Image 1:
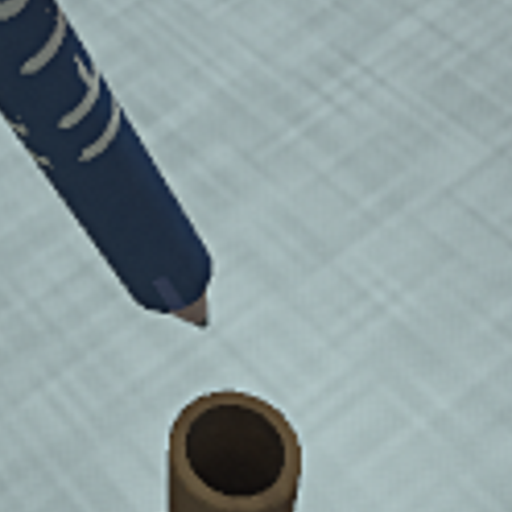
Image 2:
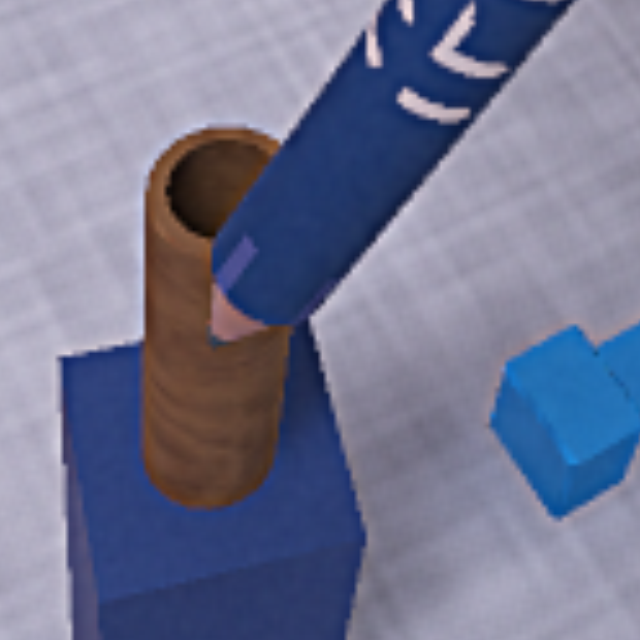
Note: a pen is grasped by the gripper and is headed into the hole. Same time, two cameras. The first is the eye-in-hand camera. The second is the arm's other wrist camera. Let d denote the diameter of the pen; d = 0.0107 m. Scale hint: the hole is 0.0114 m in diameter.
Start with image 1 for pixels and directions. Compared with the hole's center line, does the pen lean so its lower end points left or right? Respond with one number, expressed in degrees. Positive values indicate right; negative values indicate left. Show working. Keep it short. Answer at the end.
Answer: Lower end at (203, 325)
50 mm back along its center line: (58, 105)
If it were straight, that would be at (214, 75)
The difference has a component of 153.0 px left
At about 10.13 px/mm, that's 153.0 / 10.13 = 15.1 mm
Its back end leans asin(15.1 / 50) = 18° that way, so its lower end points right
=> 18

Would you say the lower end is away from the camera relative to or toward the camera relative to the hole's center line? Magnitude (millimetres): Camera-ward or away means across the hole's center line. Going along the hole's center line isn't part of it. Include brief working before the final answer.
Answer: Image 1: lower end at (203, 325), hole at (234, 449)
Image 2: lower end at (213, 342), hole at (227, 189)
Let g be the gap along the axis, d the offset away from image 1's camera, and s the offset to the right in image 1
s ≈ -4.6 mm
In image 1 it looks 14.1 mm out along the axis: 0.41 g + 0.91 d + 0.03 s = 14.1
In image 2 it looks -13.4 mm out along the axis: 0.55 g - 0.8 d + 0.25 s = -13.4
Solving: g = 0.3 mm, d = 15.5 mm
=> 15.5 mm away

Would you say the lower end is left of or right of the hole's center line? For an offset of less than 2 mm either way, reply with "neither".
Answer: Left
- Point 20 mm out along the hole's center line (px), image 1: (241, 369)
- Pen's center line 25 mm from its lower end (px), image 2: (320, 204)
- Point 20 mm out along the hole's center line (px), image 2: (235, 62)
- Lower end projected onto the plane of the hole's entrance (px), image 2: (213, 343)
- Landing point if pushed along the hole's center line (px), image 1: (203, 326)
